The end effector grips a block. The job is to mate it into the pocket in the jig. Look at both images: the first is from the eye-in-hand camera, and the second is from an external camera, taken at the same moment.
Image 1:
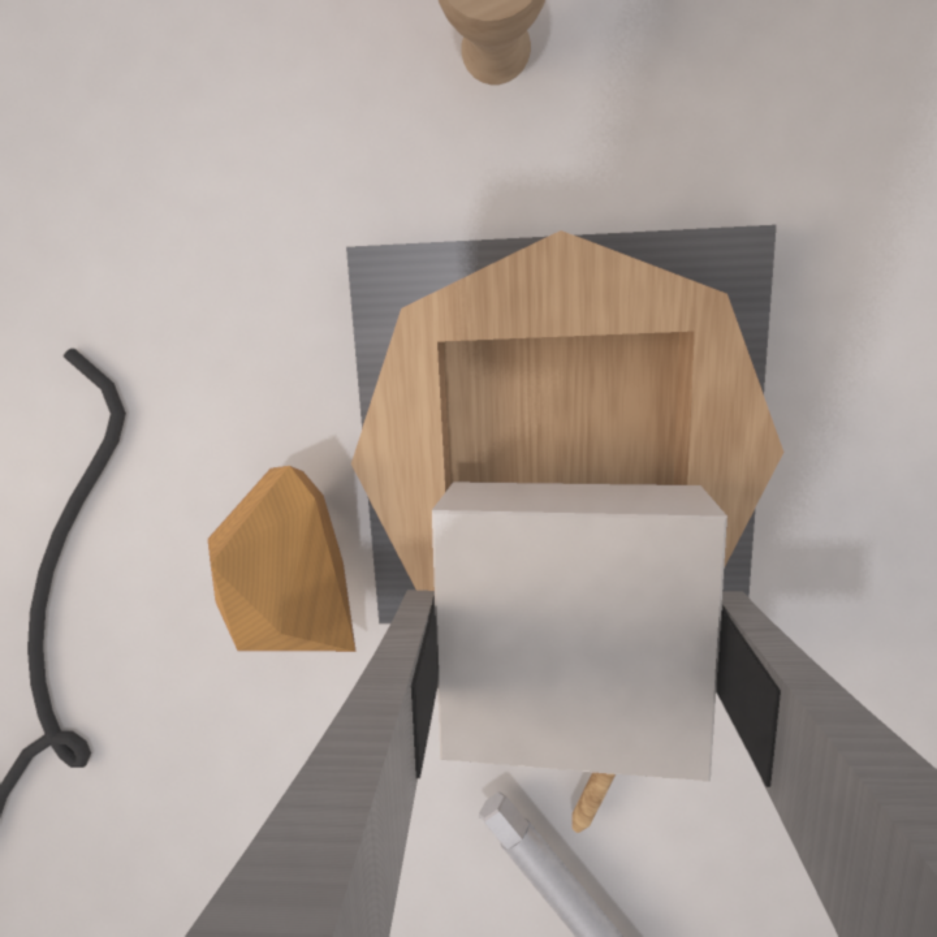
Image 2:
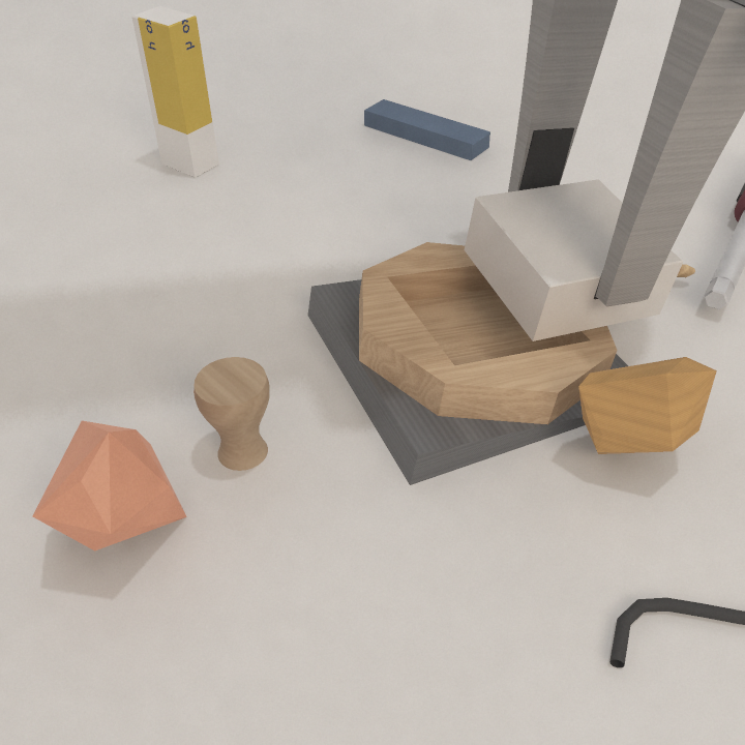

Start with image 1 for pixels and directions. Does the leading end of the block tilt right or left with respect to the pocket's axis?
Right
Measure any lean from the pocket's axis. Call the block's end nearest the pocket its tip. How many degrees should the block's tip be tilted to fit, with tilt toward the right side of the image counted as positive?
-4°
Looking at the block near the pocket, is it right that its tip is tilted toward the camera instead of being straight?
No
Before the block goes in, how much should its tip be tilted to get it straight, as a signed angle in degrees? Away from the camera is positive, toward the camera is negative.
-4°
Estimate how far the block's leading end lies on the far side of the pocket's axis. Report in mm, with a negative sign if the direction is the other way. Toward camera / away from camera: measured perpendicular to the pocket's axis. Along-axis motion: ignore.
31
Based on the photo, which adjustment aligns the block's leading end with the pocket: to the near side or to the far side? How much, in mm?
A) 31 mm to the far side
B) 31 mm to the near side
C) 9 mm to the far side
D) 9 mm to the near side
B
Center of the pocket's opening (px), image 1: [564, 460]
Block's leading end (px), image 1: [572, 597]
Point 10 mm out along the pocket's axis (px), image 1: [568, 471]
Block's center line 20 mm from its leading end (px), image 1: [572, 637]
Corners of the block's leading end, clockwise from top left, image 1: [453, 481], [700, 485], [688, 711], [459, 696]
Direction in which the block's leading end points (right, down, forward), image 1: [0.15, -0.20, 0.97]
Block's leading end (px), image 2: [558, 282]
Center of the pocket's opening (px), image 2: [485, 307]
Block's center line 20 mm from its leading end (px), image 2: [573, 238]
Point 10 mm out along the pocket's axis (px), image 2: [491, 284]
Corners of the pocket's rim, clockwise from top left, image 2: [387, 277], [511, 260], [590, 340], [454, 365]
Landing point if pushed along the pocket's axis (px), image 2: [554, 295]
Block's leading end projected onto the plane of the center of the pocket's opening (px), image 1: [569, 586]
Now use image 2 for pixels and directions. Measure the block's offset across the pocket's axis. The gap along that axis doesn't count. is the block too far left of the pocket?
no
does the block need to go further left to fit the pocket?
yes
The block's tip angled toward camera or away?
away
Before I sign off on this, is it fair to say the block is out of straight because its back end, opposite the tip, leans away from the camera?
No
